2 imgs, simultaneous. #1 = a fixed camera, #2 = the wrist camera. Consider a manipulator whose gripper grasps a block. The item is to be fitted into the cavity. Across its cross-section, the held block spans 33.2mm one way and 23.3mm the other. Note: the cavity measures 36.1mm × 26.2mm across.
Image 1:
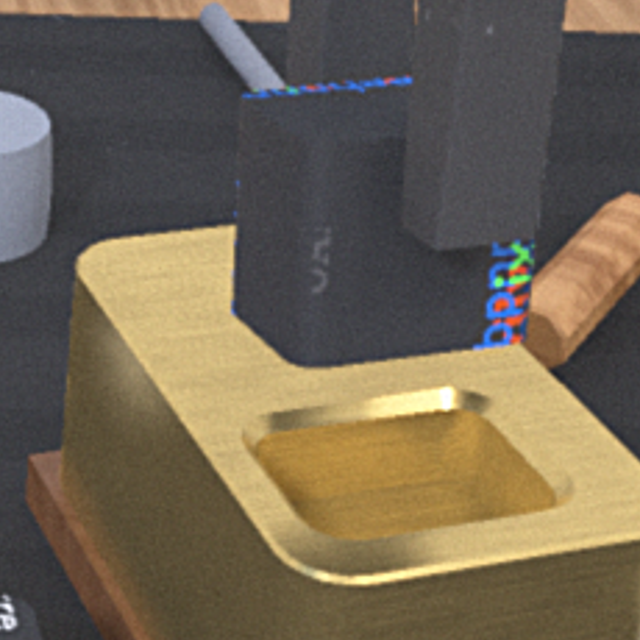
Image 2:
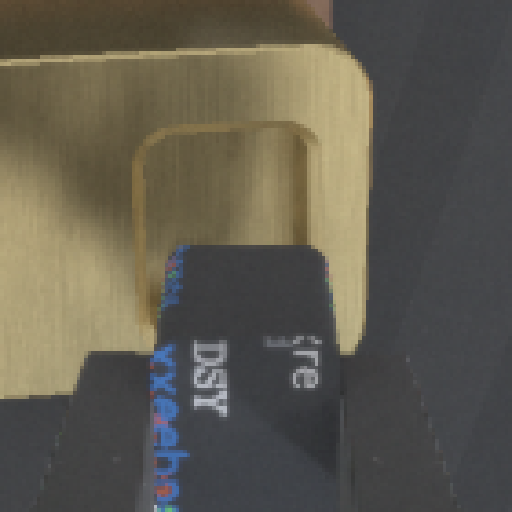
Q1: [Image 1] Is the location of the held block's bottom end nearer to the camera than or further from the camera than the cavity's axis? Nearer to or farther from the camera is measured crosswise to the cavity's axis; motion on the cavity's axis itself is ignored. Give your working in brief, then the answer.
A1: Image 1: leading end at (376, 322), cavity at (405, 460)
Image 2: leading end at (246, 349), cavity at (229, 243)
Let g be the gap along the axis, d the offset away from image 1's camera, and s the offset to the right in image 1
s ≈ -6.6 mm
In image 1 it looks 16.8 mm out along the axis: 0.84 g + 0.55 d + 0.01 s = 16.8
In image 2 it looks 15.3 mm out along the axis: 0.41 g - 0.69 d - 0.59 s = 15.3
Solving: g = 22.2 mm, d = -3.3 mm
=> Nearer
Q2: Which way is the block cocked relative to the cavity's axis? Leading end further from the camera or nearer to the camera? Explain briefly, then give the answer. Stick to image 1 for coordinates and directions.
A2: If it were straight, the block would be seen about 60° from end-on
It's seen about 68° from end-on
Its rear end leans 68 - 60 = 8° further from the camera, so its leading end points nearer to the camera
=> Nearer
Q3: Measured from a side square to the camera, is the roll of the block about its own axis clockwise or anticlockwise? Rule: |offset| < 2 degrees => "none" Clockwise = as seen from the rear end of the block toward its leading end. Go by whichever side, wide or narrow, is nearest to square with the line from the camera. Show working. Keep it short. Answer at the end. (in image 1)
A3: Across its leading end, its midline runs from (258, 337) to (491, 308)
Square to the camera, that would run from (247, 313) to (509, 332)
So it's rolled about 28° anticlockwise
=> Anticlockwise
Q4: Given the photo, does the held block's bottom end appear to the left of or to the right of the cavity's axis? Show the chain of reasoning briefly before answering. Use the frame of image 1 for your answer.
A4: Leading end at (376, 322), cavity at (405, 460)
Gap along the axis ≈ 22.2 mm
Pushed straight in, it lands at (353, 464)
Its miss has a component of 50.4 px to the left
Scale that way ≈ 7.6 px/mm
Offset = 50.4 / 7.6 = 6.6 mm
=> Left
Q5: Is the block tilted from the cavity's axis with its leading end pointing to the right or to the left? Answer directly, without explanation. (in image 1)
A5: Right
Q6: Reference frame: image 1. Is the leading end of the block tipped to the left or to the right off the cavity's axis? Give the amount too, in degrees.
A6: 5 degrees right
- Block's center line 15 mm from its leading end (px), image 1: (384, 212)
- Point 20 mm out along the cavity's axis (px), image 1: (427, 333)
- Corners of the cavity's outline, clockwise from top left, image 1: (243, 425), (477, 392), (574, 496), (326, 535)
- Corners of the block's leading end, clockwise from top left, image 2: (164, 244), (330, 244), (323, 446), (169, 445)
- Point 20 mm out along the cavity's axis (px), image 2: (248, 296)
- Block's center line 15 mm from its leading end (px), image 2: (246, 400)
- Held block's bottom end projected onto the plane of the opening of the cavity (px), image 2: (225, 285)
